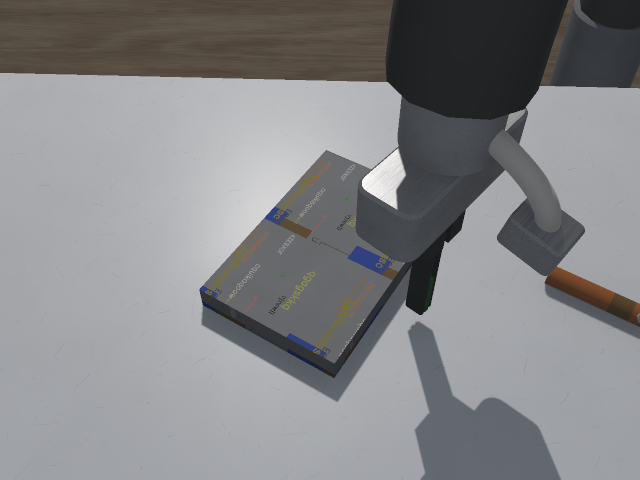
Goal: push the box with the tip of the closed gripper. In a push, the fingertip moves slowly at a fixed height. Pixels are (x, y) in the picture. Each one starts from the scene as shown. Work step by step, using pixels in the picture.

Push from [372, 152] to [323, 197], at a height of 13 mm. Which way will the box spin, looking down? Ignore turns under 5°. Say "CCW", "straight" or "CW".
Center of mass: [329, 251]
Looking along the push, its line passes 40 mm right of the center of mass.
Pushing on the right turns it counterclockwise.
Answer: CCW

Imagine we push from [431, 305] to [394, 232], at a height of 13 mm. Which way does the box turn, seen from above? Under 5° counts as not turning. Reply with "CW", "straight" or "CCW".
Center of mass: [329, 251]
Looking along the push, its line passes 56 mm right of the center of mass.
Pushing on the right turns it counterclockwise.
Answer: CCW

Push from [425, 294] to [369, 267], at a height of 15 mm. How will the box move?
Center of mass: [329, 251]
The line of the push goes through the center of mass.
That leaves almost no lever to turn it.
Answer: It slides along with almost no turn.
